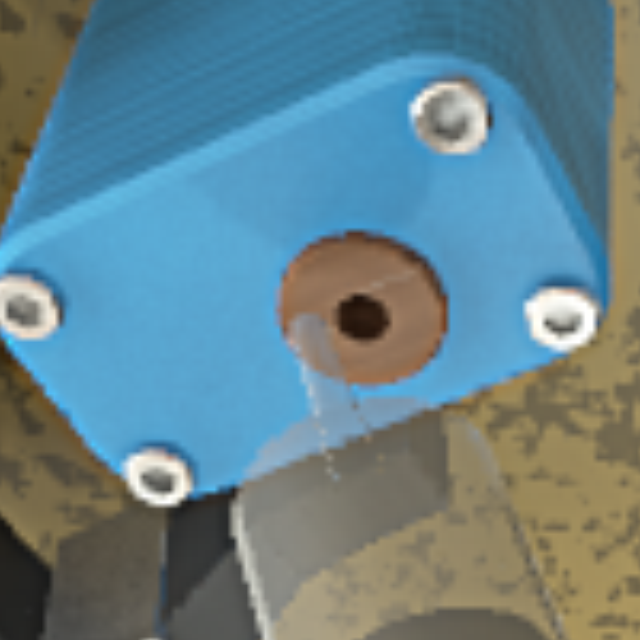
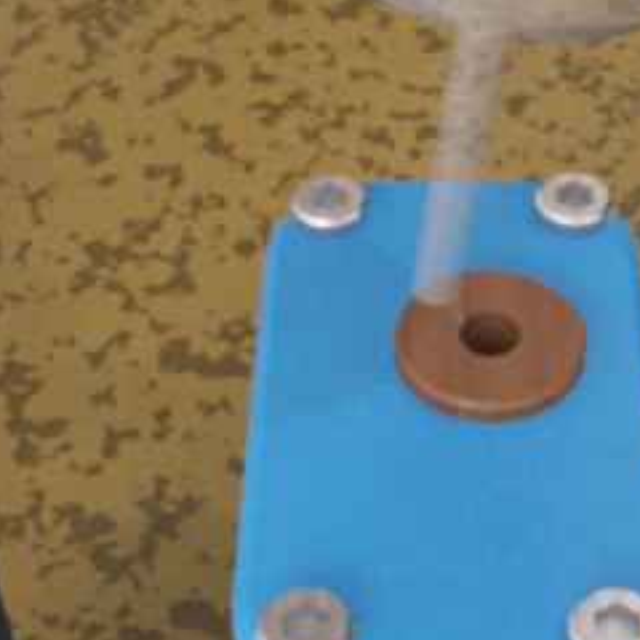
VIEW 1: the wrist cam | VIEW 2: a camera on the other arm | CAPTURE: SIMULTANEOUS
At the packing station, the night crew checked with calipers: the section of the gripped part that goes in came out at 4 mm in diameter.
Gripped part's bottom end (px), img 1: [308, 328]
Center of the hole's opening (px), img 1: [361, 318]
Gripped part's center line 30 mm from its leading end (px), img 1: [388, 563]
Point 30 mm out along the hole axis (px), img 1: [327, 540]
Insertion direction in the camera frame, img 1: [0.02, -0.73, 0.68]
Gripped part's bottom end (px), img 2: [433, 294]
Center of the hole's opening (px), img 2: [490, 333]
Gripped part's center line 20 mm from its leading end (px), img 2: [485, 29]
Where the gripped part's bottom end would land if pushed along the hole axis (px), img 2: [433, 352]
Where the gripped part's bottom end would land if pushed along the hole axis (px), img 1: [316, 287]
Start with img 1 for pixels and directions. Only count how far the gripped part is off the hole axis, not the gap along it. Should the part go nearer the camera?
No
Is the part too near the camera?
Yes
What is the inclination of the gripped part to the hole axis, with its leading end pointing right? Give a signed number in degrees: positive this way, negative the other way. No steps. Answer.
-17.5
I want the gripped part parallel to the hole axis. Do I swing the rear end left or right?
Left
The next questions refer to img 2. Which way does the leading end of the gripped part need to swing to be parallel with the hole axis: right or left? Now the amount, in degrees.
Right, 8.8°
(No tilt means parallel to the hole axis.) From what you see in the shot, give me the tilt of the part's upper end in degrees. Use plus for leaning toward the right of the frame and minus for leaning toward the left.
8.8°
